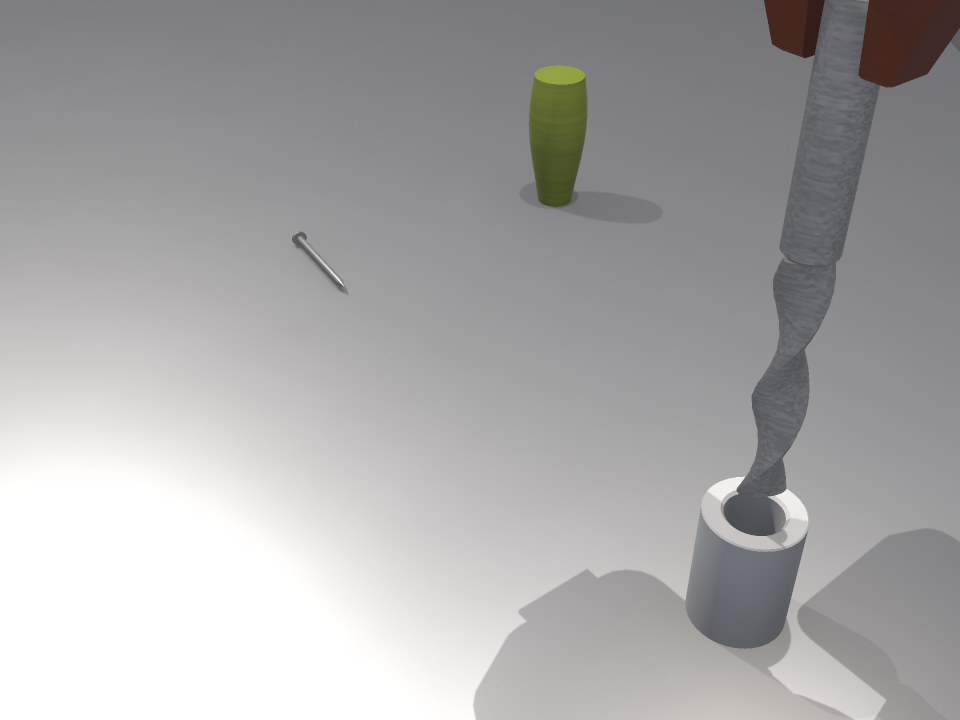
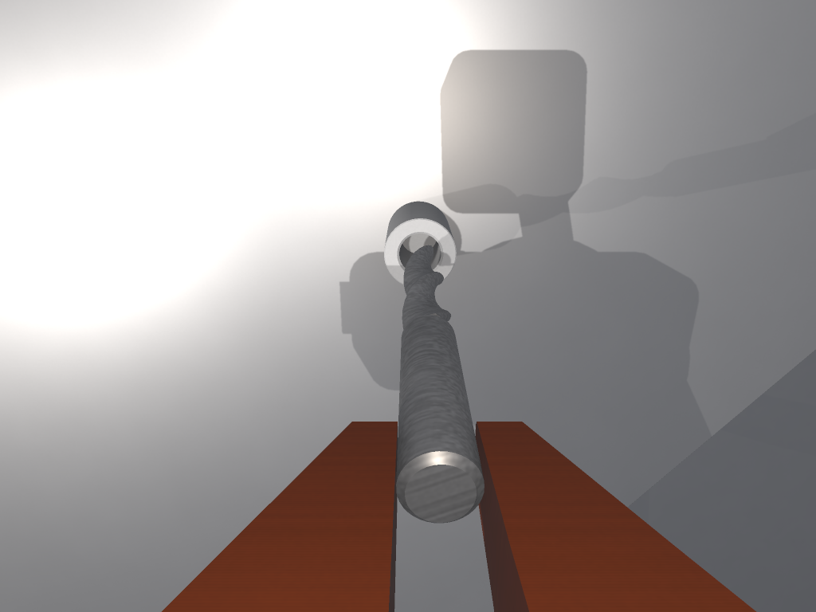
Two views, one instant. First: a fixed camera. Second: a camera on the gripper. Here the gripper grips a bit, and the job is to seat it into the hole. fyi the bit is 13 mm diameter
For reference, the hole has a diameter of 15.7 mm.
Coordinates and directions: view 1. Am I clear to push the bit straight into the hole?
Yes. It's lined up and straight, so guide it straight in.
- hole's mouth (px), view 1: (755, 511)
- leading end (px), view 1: (761, 489)
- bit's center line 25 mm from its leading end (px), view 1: (777, 411)
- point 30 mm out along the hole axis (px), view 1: (773, 420)
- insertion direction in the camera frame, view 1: [0.00, 0.81, 0.59]
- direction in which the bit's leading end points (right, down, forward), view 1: [0.00, 0.81, 0.59]
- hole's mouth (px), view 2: (420, 254)
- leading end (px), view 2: (422, 260)
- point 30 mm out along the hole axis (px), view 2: (422, 279)
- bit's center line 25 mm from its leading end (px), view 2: (423, 282)
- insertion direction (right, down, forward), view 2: [0.00, -0.36, 0.93]
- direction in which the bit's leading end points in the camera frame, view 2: [0.00, -0.36, 0.93]
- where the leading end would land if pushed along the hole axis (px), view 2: (421, 254)
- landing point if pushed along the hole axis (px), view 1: (756, 512)
